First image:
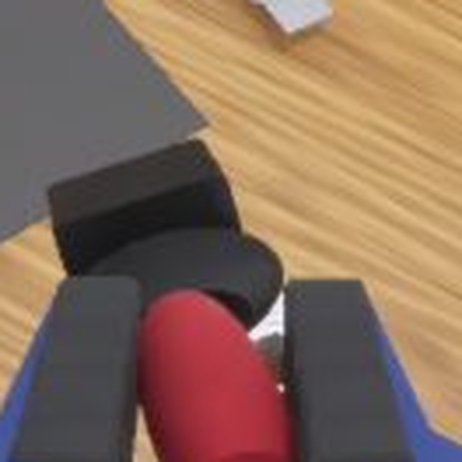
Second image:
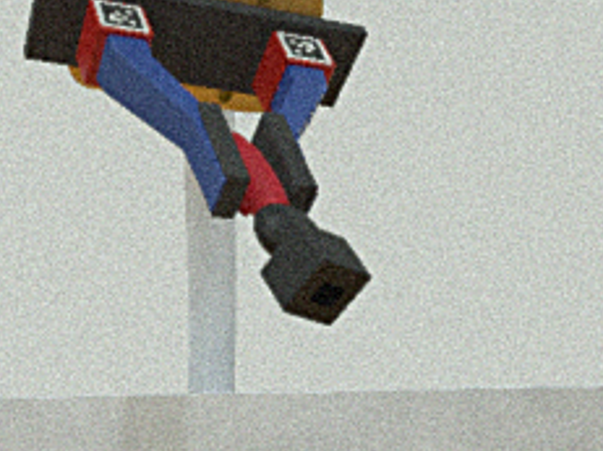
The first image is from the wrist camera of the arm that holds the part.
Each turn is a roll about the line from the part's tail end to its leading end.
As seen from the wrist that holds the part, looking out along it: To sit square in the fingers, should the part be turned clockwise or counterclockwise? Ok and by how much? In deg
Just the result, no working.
clockwise, 16 degrees

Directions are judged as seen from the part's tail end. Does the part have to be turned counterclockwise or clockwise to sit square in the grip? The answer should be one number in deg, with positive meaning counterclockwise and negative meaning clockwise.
-16

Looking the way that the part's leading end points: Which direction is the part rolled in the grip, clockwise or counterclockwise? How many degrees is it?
counterclockwise, 16 degrees

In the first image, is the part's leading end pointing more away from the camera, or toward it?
away

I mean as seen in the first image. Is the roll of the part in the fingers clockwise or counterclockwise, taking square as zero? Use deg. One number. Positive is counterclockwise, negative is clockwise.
16
